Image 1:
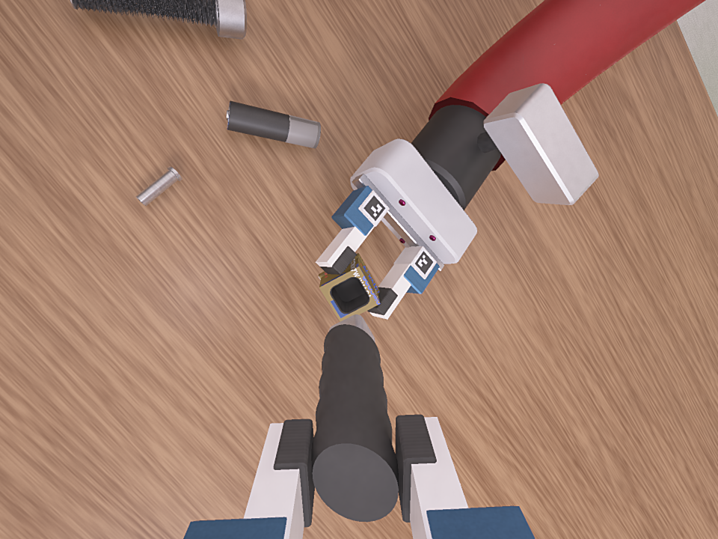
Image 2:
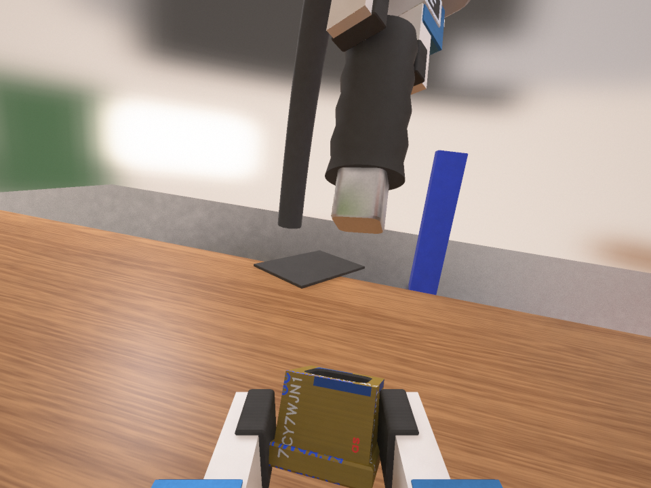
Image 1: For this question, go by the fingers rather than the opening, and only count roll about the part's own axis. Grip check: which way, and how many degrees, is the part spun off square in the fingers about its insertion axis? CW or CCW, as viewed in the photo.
CCW 27°
